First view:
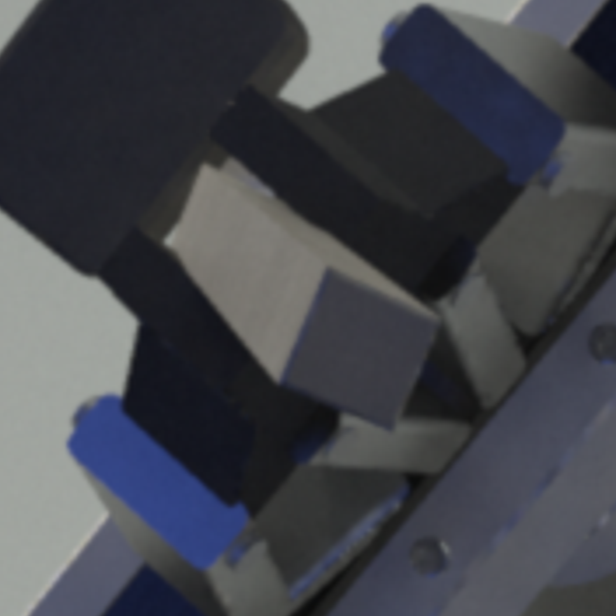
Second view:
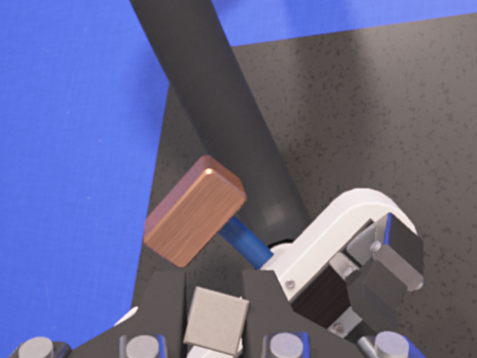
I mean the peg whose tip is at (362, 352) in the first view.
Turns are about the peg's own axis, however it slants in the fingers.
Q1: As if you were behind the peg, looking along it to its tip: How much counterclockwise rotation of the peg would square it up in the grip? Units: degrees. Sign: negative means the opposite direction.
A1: 15
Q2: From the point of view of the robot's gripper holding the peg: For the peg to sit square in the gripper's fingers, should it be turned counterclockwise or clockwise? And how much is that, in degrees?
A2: Counterclockwise, 15°
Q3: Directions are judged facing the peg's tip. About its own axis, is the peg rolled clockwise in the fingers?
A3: No
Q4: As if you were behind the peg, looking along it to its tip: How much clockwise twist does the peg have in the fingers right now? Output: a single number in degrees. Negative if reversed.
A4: 15
